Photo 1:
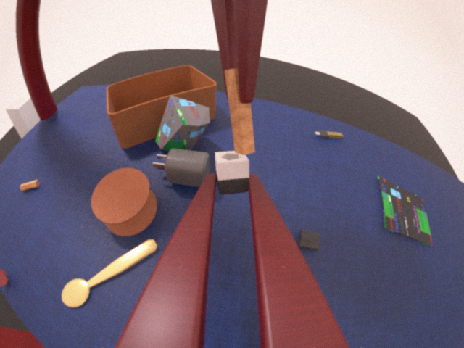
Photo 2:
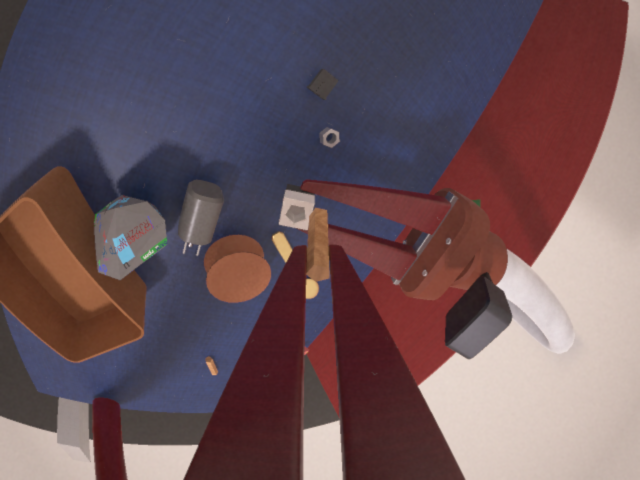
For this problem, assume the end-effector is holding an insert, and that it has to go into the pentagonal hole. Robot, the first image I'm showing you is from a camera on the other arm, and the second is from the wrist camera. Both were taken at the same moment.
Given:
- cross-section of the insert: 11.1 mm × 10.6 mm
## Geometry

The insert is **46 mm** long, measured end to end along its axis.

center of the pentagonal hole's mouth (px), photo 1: (231, 155)
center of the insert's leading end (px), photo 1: (245, 151)
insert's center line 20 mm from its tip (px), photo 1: (241, 116)
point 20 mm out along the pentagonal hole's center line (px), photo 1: (230, 125)
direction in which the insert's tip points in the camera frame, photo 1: [0.12, 0.87, 0.48]
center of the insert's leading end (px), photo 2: (319, 215)
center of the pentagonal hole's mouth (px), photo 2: (296, 214)
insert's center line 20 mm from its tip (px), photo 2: (319, 237)
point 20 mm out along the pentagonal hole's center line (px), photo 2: (293, 232)
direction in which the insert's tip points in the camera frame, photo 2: [0.00, -0.65, 0.76]
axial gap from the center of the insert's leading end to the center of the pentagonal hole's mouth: 7 mm
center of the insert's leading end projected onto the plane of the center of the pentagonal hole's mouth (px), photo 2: (319, 209)
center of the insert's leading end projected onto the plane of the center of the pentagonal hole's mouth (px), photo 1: (245, 163)

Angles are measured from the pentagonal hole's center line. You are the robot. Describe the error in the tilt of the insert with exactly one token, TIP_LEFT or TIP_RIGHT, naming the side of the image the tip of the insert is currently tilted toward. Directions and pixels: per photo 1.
TIP_RIGHT

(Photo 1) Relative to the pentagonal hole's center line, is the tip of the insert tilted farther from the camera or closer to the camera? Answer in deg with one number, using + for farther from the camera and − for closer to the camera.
1

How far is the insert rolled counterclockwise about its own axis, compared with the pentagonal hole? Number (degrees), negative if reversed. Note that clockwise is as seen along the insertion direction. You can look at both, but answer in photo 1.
-1

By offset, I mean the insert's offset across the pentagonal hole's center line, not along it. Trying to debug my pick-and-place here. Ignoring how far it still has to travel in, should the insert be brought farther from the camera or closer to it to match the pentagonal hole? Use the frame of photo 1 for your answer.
Farther

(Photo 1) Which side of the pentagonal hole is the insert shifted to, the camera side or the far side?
The camera side, 12 mm.

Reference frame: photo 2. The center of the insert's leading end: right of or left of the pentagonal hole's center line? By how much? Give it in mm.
14 mm right

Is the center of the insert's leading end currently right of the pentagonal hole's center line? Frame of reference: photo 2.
yes
